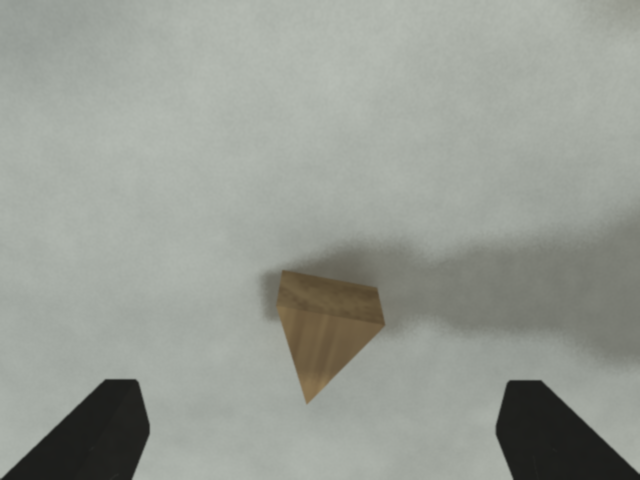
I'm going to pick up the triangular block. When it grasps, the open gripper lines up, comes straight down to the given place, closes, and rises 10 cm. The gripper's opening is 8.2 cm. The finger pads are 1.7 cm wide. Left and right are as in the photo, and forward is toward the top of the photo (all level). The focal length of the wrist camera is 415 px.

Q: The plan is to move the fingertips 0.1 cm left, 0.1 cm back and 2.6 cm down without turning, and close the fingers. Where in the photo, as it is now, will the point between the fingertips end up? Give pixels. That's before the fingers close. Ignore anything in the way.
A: (319, 335)

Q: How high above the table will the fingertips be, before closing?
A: 1.6 cm

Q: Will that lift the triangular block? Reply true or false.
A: true

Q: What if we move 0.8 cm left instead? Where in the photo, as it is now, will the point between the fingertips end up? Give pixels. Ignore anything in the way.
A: (285, 404)

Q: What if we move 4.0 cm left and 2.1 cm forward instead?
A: (130, 332)
